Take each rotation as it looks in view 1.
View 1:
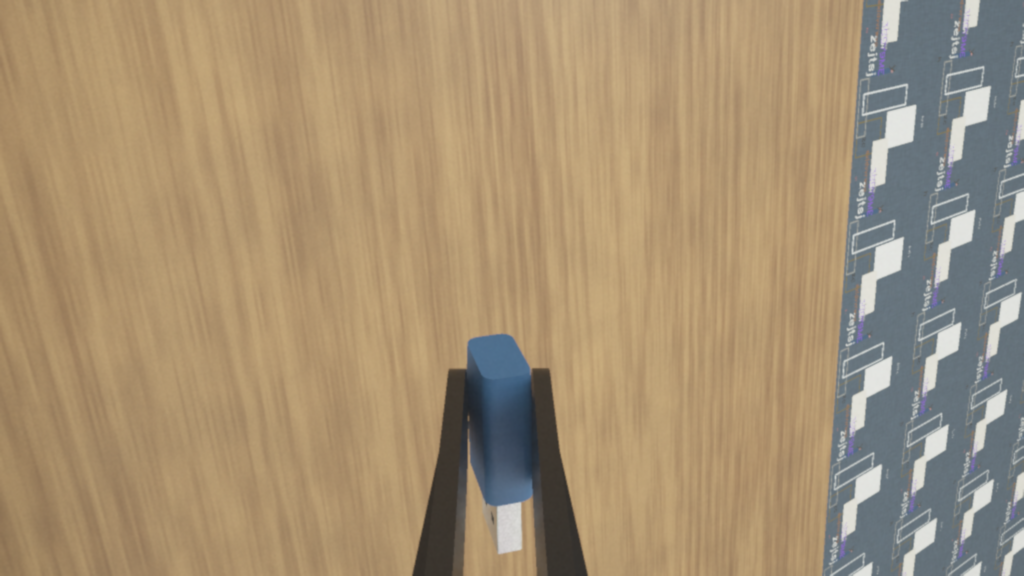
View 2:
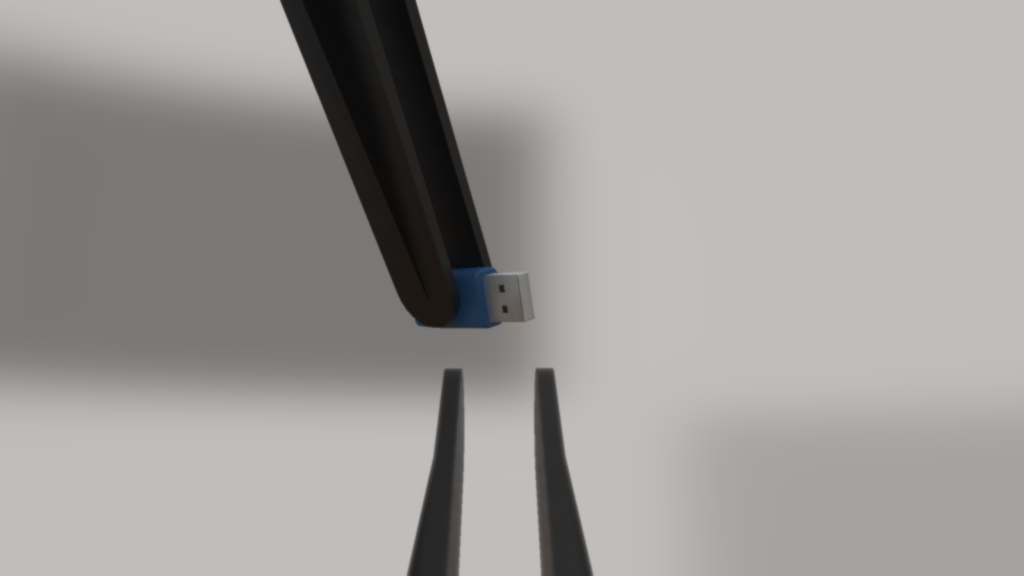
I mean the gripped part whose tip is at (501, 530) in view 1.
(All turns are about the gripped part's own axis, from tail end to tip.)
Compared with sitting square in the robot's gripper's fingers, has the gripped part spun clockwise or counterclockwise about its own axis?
counterclockwise
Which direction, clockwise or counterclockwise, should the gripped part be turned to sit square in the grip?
clockwise
